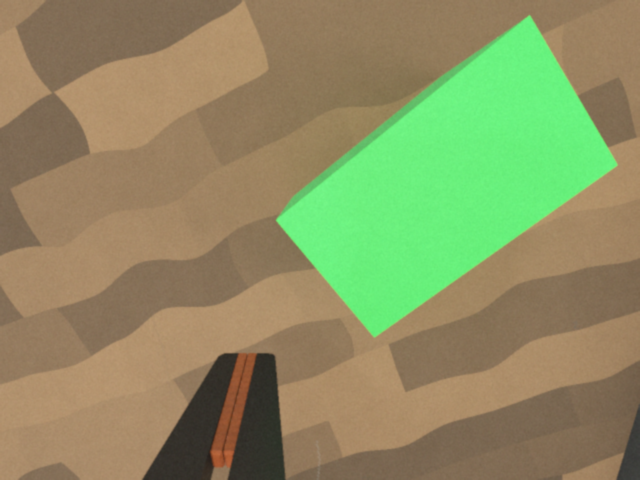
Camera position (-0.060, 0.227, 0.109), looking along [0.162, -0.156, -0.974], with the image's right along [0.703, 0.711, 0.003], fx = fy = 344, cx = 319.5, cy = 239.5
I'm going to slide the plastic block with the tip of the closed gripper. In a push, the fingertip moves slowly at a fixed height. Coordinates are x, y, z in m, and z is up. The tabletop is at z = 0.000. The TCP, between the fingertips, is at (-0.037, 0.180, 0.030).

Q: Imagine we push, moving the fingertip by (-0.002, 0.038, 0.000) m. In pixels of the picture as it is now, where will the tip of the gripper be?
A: (351, 254)

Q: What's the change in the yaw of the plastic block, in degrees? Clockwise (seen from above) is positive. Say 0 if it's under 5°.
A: 0

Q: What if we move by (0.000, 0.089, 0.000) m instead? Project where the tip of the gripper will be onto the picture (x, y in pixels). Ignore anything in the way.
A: (530, 96)

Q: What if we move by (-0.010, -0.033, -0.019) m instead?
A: (166, 372)
